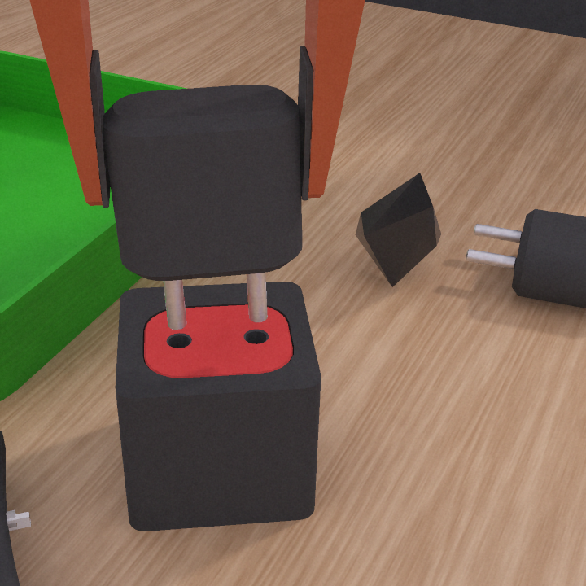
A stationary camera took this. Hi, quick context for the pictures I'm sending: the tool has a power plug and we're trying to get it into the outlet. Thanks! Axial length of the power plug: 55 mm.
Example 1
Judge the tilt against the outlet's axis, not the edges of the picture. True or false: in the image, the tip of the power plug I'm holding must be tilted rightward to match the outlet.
False

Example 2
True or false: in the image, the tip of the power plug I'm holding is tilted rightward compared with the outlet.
True

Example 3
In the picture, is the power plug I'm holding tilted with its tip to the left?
No

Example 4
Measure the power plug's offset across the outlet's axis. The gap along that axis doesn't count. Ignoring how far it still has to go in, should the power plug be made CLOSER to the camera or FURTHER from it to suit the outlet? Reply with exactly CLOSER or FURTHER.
FURTHER

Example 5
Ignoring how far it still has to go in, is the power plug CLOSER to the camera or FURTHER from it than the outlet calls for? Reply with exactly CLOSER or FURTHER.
CLOSER

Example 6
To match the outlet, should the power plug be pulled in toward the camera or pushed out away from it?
Pushed out

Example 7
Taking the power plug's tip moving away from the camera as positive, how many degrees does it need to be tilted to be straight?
2°

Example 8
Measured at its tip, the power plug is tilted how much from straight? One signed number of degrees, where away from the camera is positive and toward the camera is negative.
-2°

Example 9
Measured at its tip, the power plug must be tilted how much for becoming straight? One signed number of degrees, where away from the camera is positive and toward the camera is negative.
+2°
